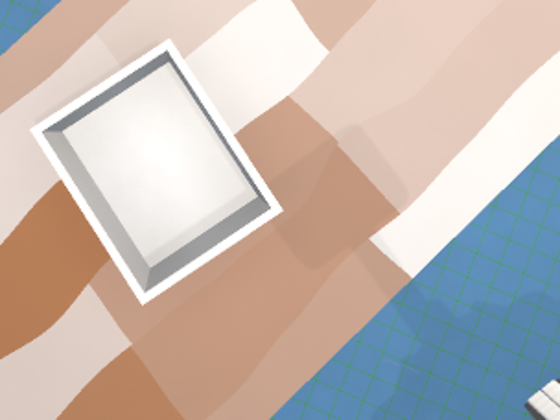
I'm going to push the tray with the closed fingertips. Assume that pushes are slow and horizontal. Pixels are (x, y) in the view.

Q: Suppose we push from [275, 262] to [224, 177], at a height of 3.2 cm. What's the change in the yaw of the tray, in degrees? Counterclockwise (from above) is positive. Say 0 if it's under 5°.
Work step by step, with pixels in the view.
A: In the view, it goes mostly up.
The center of mass is at [158, 165].
The push's line passes right of the center of mass.
Pushing up, right of the center of mass, turns it counterclockwise.
Answer: 16
